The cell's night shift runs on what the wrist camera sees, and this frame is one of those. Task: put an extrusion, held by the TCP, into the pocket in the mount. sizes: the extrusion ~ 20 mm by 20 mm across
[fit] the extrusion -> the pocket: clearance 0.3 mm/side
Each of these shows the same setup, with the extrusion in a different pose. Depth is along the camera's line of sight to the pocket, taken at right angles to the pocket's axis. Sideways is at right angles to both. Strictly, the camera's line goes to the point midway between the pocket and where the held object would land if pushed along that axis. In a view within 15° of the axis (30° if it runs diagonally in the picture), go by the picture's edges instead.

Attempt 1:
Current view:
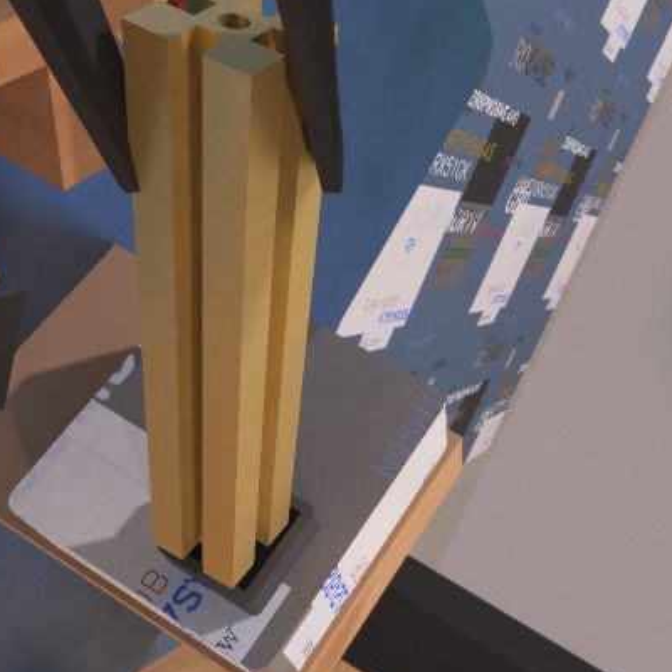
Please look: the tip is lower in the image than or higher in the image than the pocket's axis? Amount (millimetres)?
lower, 2.7 mm

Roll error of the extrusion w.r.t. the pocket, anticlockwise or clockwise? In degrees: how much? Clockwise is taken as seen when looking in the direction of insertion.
anticlockwise, 2 deg
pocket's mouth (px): [235, 527]

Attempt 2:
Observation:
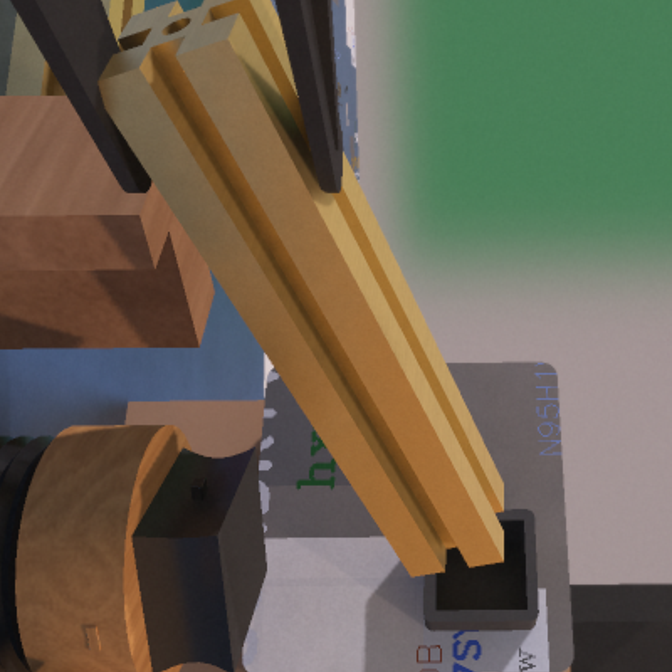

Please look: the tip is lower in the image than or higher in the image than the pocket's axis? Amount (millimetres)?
higher, 2.7 mm

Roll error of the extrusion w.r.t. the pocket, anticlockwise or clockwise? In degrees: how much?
anticlockwise, 1 deg
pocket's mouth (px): [480, 564]

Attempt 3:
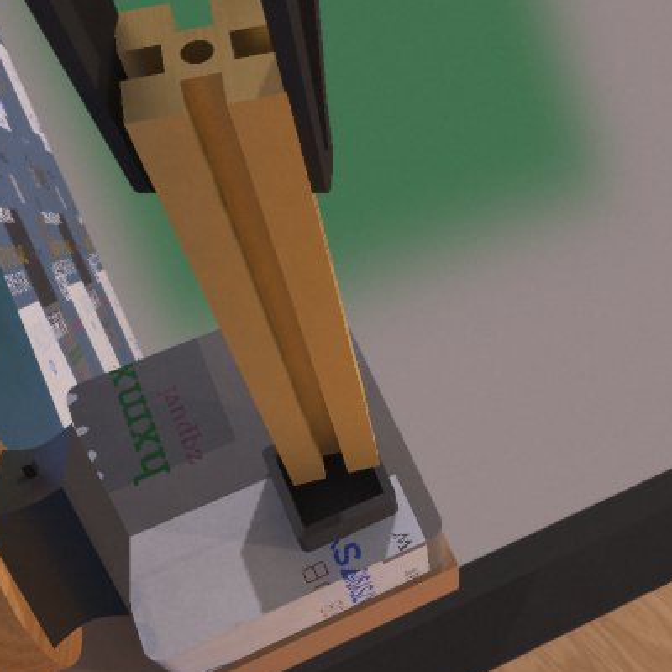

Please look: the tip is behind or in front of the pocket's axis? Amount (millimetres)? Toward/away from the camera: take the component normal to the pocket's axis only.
behind, 3.6 mm

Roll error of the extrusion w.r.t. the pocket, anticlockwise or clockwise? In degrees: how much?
clockwise, 11 deg
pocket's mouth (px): [328, 473]

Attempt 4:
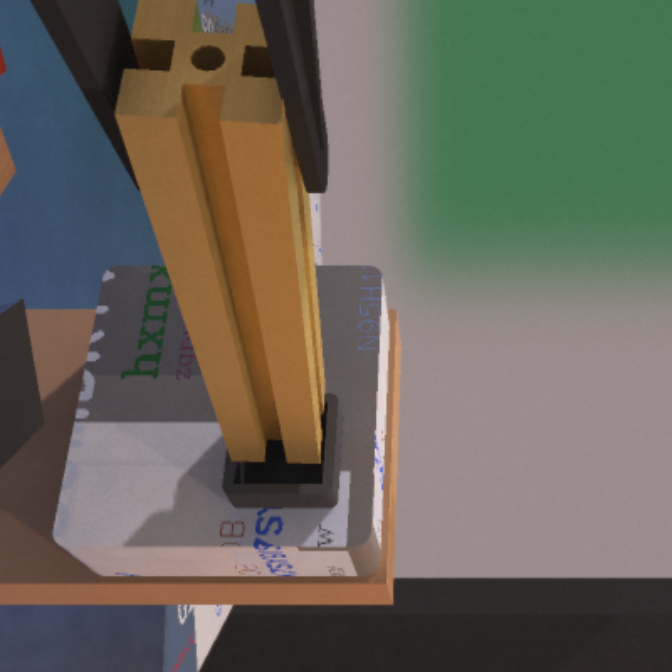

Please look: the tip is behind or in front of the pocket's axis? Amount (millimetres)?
behind, 2.8 mm

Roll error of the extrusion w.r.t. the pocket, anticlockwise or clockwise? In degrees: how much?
0 deg
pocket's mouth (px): [281, 442]

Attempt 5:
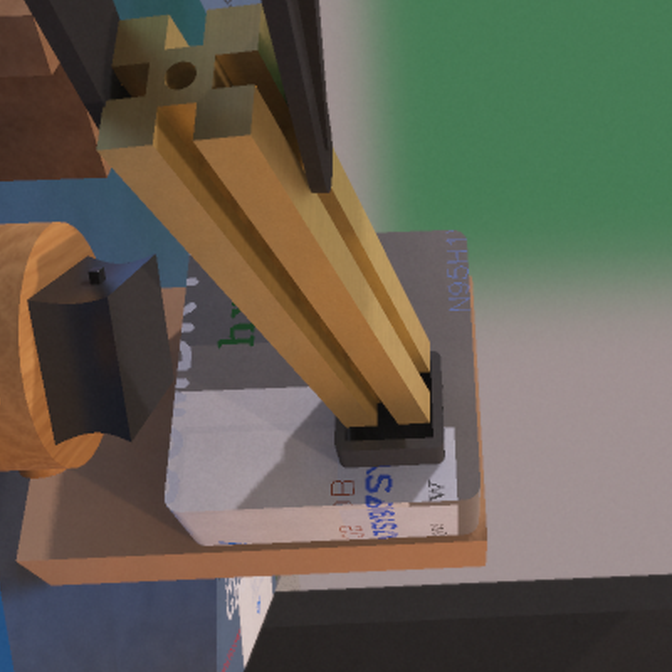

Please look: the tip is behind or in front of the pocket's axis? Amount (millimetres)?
behind, 2.2 mm

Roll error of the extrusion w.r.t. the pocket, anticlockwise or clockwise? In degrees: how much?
clockwise, 3 deg
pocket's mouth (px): [388, 399]

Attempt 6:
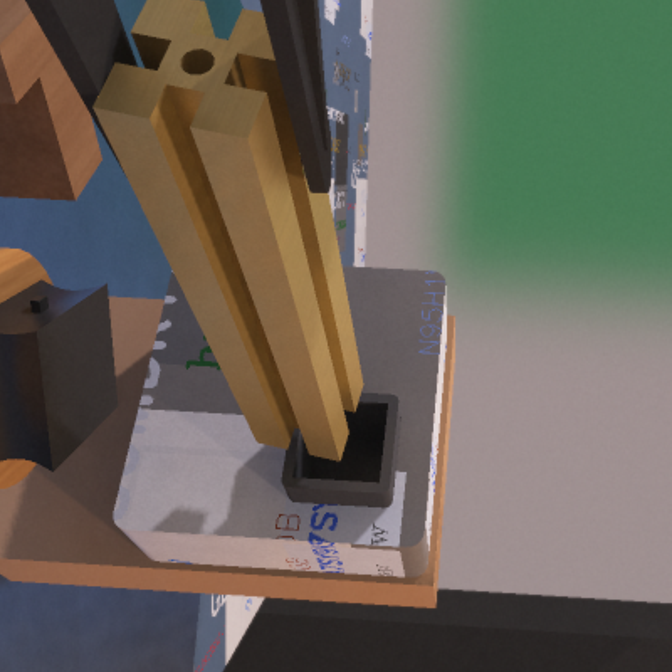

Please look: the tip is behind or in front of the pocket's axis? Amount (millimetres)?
behind, 5.7 mm

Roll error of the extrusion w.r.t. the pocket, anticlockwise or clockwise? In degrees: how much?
clockwise, 9 deg
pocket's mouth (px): [341, 439]

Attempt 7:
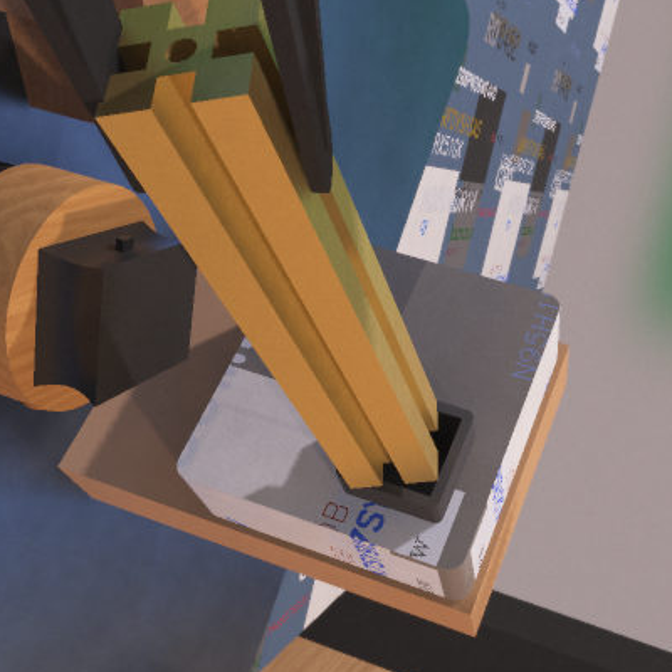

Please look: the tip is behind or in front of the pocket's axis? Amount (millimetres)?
in front, 1.0 mm

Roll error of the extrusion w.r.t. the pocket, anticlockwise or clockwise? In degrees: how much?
anticlockwise, 22 deg
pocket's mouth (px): [405, 443]

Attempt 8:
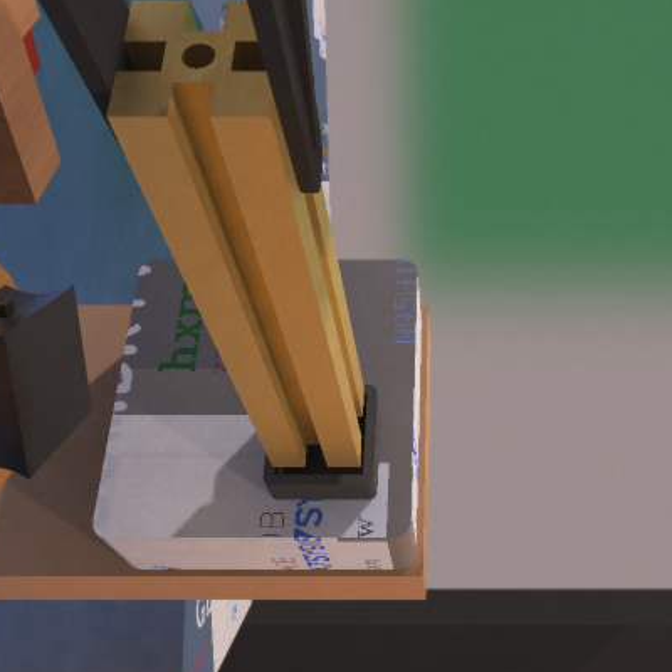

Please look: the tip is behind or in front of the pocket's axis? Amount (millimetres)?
0.0 mm

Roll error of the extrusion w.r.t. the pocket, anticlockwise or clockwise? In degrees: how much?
0 deg
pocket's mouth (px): [321, 433]
